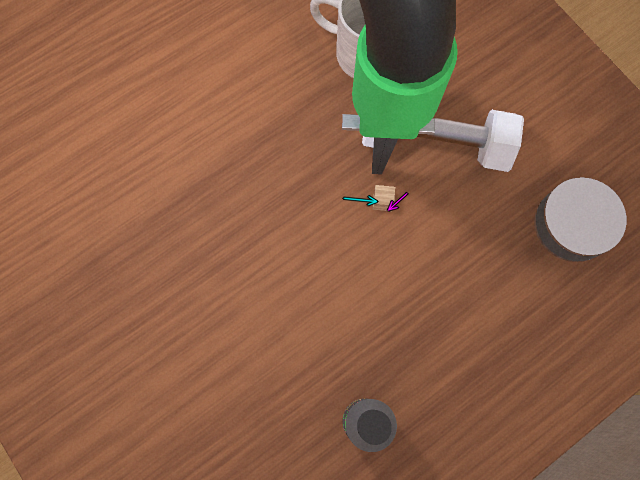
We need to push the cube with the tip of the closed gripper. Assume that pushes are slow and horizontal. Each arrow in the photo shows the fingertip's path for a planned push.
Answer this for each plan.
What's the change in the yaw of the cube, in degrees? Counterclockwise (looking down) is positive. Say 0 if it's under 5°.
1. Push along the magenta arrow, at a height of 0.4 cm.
-21
